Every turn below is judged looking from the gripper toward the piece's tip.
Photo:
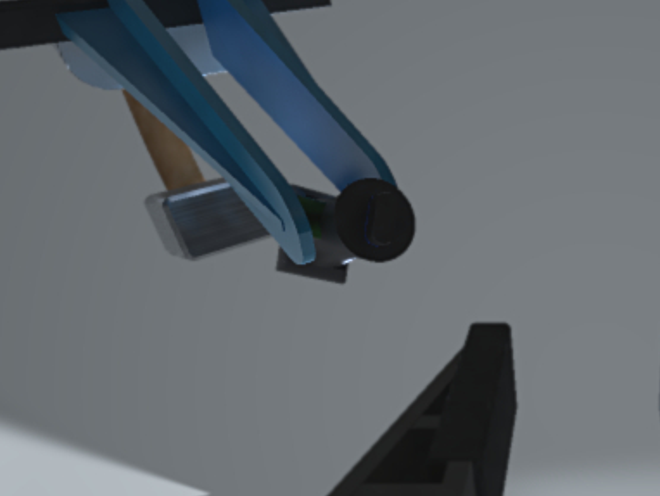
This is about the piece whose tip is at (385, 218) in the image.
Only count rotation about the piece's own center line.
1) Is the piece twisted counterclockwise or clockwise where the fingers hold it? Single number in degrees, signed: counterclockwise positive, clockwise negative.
32
